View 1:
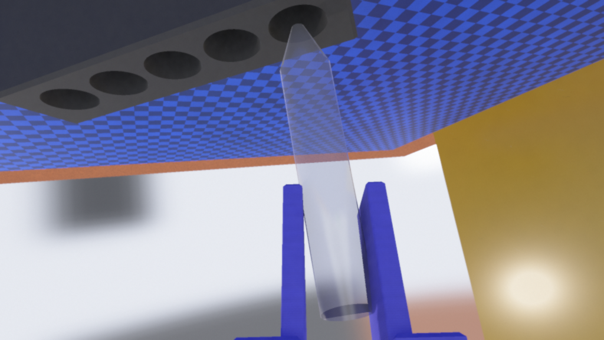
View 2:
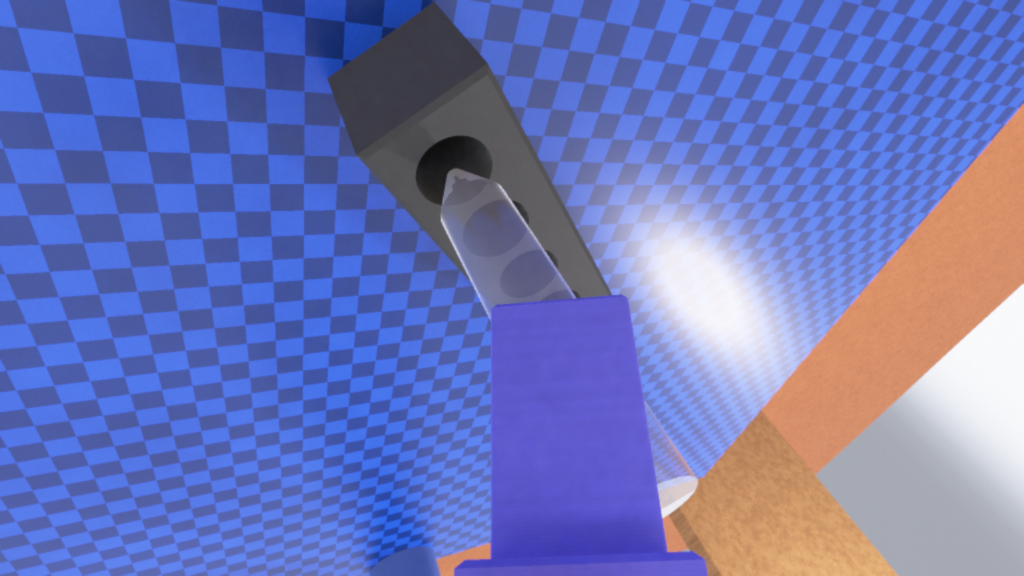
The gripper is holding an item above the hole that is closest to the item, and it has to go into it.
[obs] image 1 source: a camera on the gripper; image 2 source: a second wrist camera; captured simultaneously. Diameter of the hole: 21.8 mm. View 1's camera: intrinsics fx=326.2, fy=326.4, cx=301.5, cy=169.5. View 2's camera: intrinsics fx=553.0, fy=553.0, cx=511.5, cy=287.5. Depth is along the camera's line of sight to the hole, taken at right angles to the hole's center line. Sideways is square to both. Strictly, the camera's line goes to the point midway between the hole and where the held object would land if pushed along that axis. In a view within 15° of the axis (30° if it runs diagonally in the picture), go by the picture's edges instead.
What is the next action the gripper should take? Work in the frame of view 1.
It's lined up and straight, so push it straight in.
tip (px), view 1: (297, 27)
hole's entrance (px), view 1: (298, 25)
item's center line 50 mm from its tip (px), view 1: (321, 161)
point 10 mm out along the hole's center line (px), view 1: (302, 50)
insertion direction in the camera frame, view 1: [-0.16, -0.97, 0.18]
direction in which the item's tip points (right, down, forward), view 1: [-0.16, -0.97, 0.18]
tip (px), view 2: (454, 175)
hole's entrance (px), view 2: (454, 172)
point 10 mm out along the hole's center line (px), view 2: (466, 192)
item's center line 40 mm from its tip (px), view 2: (510, 271)
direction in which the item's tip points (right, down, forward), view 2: [-0.38, -0.66, 0.65]
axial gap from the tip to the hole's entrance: 1 mm
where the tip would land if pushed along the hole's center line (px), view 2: (453, 173)
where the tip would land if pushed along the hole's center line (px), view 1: (297, 24)
